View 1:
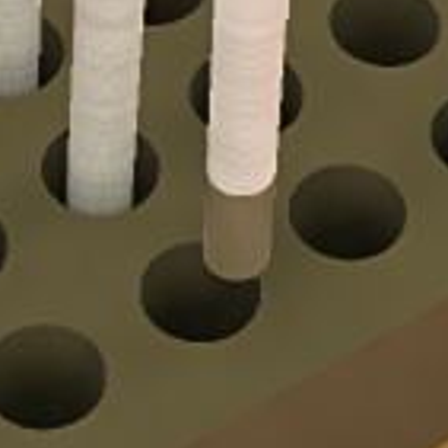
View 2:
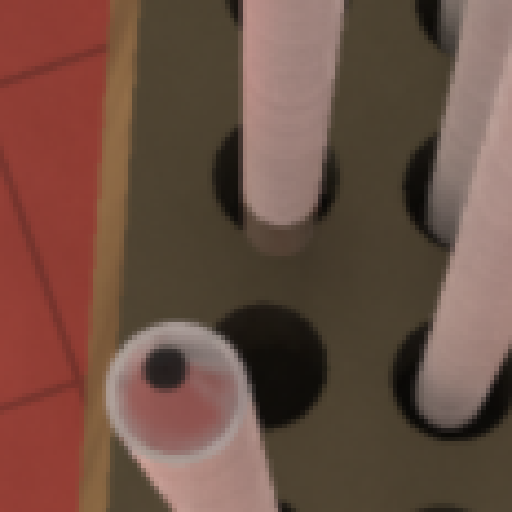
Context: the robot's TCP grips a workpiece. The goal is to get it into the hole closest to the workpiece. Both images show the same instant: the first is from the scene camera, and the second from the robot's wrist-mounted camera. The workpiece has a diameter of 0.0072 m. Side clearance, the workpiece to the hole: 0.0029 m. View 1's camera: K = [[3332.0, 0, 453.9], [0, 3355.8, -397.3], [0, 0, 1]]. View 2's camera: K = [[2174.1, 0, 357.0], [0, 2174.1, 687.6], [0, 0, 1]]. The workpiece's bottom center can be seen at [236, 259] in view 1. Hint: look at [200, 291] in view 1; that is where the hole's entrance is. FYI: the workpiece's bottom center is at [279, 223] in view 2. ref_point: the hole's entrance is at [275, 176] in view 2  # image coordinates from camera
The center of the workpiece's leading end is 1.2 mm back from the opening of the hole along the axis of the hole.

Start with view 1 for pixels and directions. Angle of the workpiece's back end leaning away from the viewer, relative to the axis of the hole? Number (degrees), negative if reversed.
1.4

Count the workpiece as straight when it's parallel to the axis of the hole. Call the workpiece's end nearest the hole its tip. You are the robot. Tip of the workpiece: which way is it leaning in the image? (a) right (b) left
a

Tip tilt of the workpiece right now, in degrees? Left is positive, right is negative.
-1.5°

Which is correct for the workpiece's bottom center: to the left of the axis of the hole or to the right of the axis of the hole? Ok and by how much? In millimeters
3.5 mm right

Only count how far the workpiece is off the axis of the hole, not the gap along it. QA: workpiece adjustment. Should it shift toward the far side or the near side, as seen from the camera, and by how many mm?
Near side, 3.7 mm

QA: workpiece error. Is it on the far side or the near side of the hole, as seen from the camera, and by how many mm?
Far side, 3.7 mm
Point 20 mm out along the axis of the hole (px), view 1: [210, 174]
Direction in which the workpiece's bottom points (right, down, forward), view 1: [-0.08, 0.76, 0.65]
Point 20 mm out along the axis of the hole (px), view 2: [271, 123]
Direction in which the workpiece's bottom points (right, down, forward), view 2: [-0.05, 0.02, 1.00]
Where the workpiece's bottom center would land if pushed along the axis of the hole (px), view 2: [279, 226]
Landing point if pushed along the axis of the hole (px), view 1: [235, 266]
